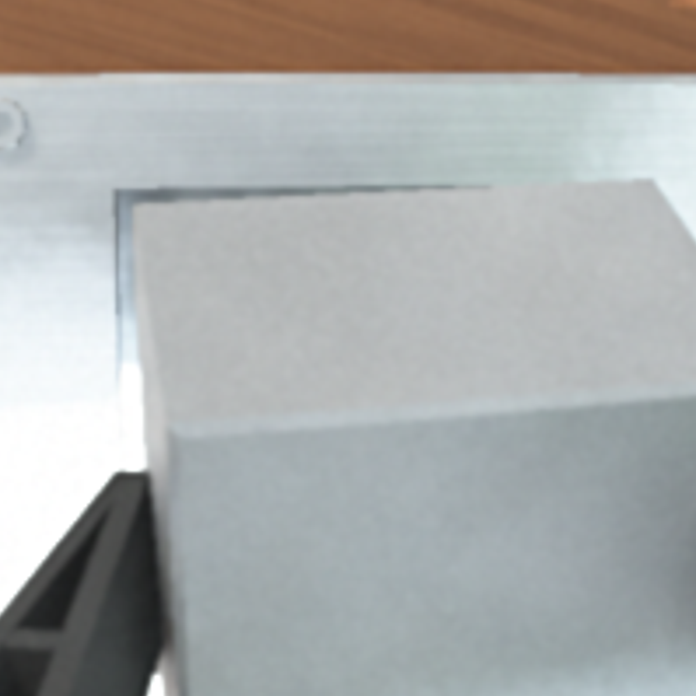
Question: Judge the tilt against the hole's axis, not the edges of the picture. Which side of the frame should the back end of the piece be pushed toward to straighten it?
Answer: Left
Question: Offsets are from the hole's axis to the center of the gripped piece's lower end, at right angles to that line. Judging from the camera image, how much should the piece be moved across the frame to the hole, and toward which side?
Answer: 2.4 mm toward the left
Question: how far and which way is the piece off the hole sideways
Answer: 2.4 mm right
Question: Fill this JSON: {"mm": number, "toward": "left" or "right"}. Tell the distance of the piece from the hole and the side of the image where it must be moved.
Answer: {"mm": 2.4, "toward": "left"}
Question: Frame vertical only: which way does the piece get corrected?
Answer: Toward the bottom
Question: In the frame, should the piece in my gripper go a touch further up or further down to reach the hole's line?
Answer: down
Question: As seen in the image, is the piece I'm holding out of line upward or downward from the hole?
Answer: upward
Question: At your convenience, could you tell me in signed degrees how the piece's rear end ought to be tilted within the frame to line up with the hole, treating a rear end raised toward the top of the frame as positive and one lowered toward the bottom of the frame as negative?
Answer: +24.2°
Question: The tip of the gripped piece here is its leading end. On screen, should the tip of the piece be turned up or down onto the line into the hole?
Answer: down
